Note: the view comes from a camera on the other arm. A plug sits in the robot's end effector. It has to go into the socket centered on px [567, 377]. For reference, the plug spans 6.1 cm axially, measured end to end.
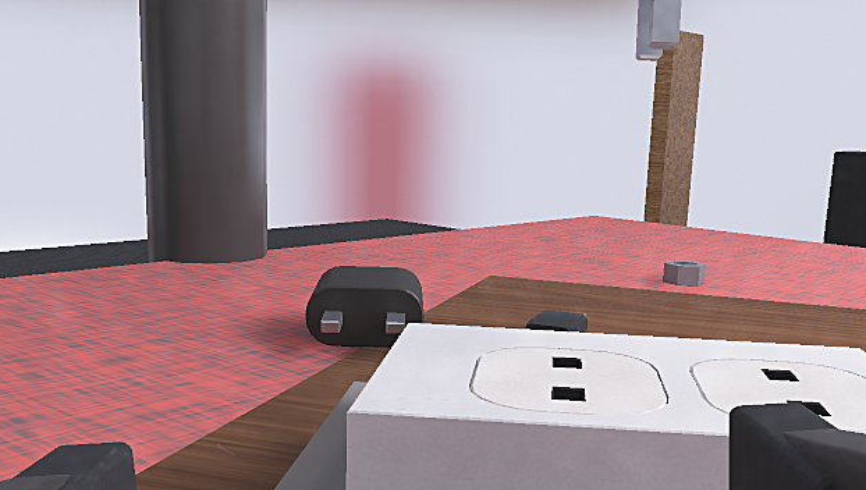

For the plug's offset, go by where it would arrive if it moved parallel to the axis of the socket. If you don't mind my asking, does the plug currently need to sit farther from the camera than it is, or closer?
farther

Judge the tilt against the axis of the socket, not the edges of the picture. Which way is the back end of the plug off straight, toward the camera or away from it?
Away from the camera, by 2°.

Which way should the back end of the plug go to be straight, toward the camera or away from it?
Toward the camera, by 2°.

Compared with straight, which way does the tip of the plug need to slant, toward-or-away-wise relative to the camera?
Away from the camera

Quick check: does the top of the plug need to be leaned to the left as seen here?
No.

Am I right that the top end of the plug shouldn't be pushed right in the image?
No

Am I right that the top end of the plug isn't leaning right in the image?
Yes

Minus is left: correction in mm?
-11 mm
